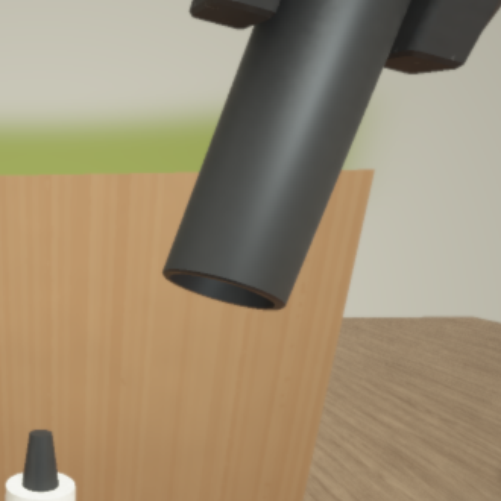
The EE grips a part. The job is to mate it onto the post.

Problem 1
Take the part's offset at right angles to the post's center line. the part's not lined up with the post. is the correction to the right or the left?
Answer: to the left
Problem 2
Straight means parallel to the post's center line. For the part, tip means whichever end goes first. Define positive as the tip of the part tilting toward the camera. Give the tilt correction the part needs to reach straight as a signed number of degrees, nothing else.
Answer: -4
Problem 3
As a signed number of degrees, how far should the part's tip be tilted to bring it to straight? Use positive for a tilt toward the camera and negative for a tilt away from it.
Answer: -4°
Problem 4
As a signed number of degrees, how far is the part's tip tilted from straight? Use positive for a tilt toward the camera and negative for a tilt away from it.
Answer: +4°
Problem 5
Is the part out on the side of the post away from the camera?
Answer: No
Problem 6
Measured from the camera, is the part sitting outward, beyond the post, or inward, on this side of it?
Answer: Inward
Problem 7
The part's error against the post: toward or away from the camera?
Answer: Toward
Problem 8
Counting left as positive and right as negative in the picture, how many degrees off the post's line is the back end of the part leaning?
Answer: -18°
